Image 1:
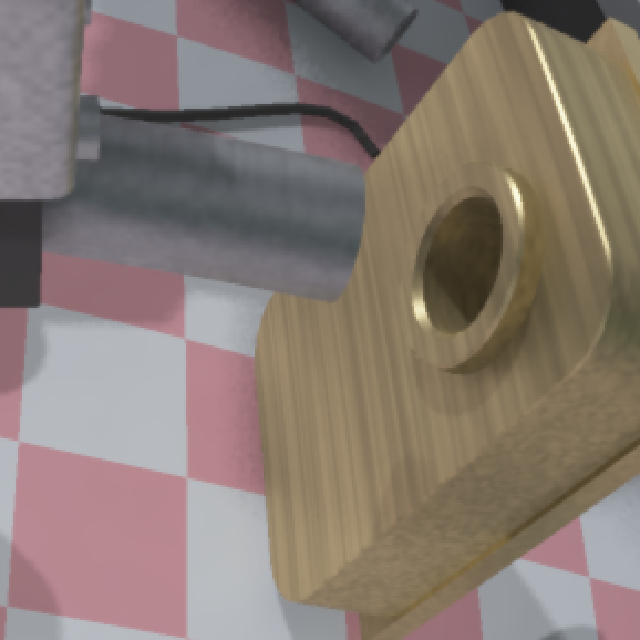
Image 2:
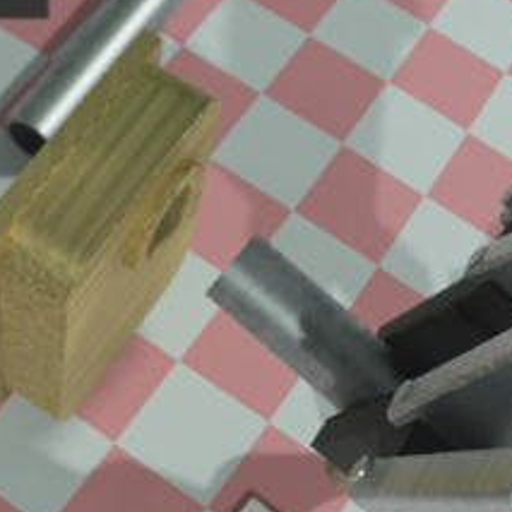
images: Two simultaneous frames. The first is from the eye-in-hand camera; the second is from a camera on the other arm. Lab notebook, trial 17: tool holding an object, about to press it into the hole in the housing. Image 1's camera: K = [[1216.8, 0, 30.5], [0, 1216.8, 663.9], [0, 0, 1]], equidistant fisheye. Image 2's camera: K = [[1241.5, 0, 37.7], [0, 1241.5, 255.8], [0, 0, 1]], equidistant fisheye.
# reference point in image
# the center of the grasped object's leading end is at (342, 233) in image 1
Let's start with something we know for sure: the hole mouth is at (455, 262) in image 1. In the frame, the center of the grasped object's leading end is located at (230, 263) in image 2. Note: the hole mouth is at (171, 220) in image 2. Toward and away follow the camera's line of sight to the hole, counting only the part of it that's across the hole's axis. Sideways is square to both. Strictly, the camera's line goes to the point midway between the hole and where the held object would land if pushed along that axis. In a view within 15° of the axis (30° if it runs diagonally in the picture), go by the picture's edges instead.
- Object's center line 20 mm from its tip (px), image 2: (310, 331)
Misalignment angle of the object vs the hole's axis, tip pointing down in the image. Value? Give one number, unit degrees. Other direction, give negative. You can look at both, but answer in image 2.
-9
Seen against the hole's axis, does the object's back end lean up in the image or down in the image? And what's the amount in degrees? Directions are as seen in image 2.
9° down
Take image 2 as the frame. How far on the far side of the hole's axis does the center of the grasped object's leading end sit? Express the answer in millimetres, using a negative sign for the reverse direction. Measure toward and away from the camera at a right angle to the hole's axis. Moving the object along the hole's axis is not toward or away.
1.0
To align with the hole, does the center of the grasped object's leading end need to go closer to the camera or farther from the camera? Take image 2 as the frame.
Closer
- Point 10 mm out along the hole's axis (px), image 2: (215, 247)
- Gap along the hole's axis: 13.8 mm
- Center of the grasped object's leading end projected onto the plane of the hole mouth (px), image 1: (448, 266)
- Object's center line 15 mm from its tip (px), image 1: (206, 206)
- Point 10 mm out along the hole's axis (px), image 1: (379, 238)
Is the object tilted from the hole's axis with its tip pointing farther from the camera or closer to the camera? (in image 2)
Closer
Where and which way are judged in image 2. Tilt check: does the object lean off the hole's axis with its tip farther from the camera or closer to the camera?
Closer
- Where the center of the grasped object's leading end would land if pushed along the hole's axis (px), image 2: (169, 225)
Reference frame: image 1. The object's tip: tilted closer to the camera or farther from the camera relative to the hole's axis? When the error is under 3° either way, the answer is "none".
Closer
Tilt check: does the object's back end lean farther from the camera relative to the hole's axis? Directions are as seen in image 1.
Yes
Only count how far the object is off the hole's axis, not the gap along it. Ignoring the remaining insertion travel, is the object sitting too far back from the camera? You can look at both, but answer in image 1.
Yes.
